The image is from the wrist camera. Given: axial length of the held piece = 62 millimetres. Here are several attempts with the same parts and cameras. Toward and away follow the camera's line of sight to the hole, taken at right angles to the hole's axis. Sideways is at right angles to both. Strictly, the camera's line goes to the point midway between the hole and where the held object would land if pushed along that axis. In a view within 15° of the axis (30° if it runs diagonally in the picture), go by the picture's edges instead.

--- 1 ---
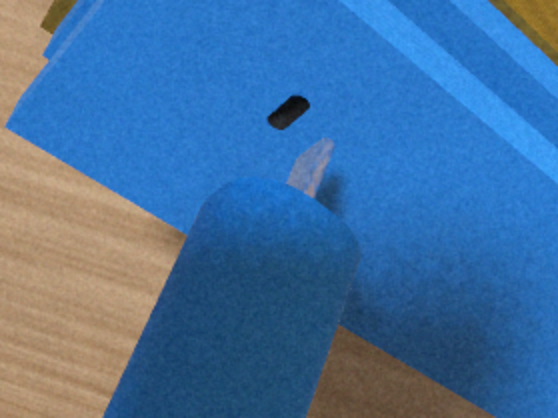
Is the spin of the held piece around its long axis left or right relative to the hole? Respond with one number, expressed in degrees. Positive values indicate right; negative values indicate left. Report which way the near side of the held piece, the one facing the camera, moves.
1

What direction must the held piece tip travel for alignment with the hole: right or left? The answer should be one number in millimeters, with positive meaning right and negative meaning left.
-3.4

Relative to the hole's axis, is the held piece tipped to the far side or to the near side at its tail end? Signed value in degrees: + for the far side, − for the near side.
-1
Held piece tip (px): [316, 151]
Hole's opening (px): [288, 112]
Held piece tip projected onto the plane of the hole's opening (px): [333, 97]

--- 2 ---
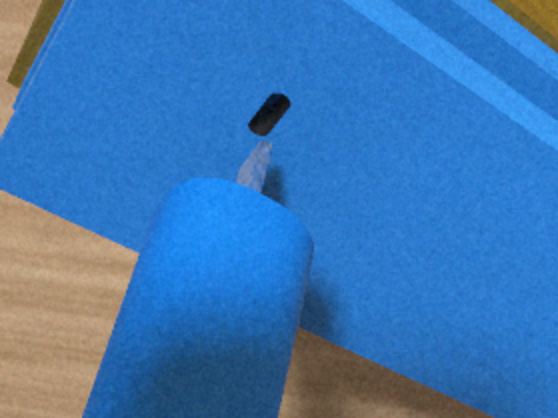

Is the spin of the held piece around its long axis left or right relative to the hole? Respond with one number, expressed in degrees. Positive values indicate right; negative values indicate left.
-1

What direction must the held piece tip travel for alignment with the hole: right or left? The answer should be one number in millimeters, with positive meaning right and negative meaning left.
0.3

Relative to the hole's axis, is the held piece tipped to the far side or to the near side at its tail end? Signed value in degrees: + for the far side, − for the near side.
-1
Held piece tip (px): [256, 157]
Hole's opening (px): [269, 114]
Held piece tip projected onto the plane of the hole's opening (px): [262, 131]

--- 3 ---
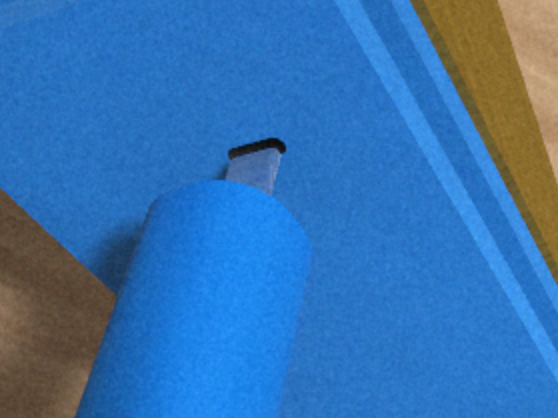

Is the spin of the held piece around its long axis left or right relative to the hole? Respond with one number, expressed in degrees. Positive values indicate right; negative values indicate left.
0

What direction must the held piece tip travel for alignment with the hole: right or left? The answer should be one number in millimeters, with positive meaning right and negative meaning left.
-0.1

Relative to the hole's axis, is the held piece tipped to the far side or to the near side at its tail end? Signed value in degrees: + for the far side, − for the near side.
0
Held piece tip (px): [255, 158]
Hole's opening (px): [256, 151]
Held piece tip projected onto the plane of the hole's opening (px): [257, 150]

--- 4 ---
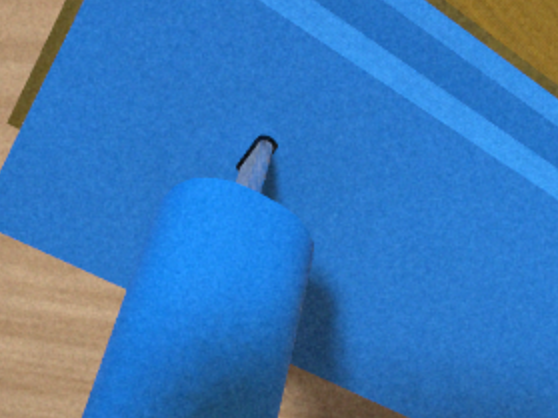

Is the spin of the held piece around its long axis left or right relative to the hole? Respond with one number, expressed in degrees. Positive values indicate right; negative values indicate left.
0

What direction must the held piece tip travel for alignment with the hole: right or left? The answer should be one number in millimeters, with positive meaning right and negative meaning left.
0.0

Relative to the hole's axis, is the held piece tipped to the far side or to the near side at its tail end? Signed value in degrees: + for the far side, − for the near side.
0
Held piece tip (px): [256, 157]
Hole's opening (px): [256, 156]
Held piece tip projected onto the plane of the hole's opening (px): [256, 156]

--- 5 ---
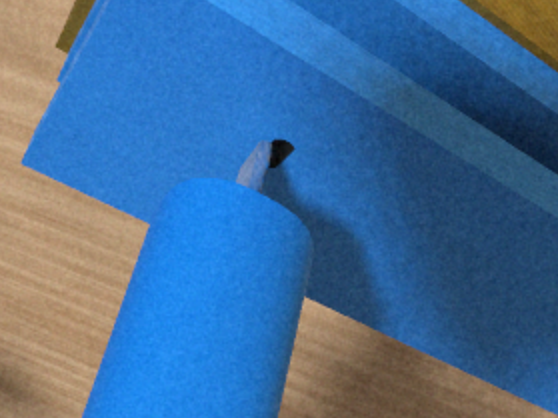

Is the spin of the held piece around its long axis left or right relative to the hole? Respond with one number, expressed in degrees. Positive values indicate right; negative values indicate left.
0

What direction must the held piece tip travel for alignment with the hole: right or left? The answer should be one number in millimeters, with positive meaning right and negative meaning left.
1.4

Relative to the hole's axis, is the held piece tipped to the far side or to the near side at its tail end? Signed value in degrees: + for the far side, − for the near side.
-17
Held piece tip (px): [256, 157]
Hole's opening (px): [275, 153]
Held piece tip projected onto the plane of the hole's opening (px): [260, 145]

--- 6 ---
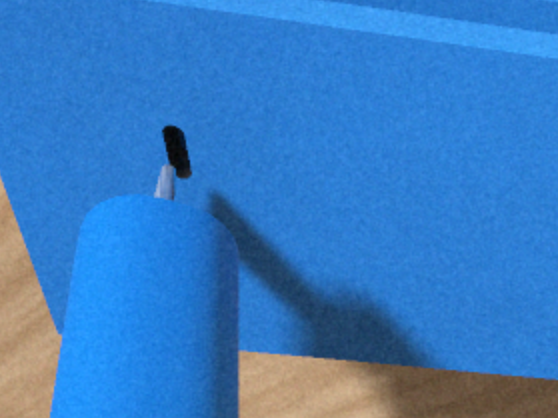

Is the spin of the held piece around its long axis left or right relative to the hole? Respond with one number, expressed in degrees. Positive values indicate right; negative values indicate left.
20
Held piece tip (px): [164, 186]
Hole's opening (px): [177, 152]
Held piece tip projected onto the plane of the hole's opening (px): [172, 166]

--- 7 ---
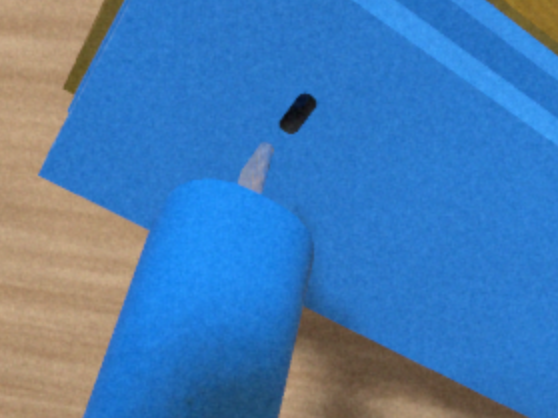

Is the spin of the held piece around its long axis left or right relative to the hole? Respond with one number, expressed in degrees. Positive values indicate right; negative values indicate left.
-1

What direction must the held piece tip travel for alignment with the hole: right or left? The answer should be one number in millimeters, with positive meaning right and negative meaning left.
2.4

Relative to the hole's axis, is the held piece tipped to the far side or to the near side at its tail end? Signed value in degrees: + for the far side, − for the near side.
0
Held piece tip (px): [257, 159]
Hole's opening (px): [297, 114]
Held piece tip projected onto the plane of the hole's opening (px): [278, 84]

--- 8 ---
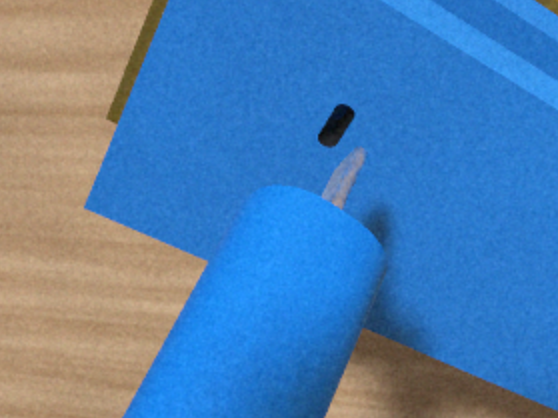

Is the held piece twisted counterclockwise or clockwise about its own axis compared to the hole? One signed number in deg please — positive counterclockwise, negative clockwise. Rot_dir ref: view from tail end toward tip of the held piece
-5

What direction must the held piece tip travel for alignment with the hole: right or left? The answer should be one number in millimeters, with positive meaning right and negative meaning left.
-2.0

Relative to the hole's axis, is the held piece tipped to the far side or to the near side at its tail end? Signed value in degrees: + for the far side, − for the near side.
6
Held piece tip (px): [351, 162]
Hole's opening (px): [336, 126]
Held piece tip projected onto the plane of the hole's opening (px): [362, 106]
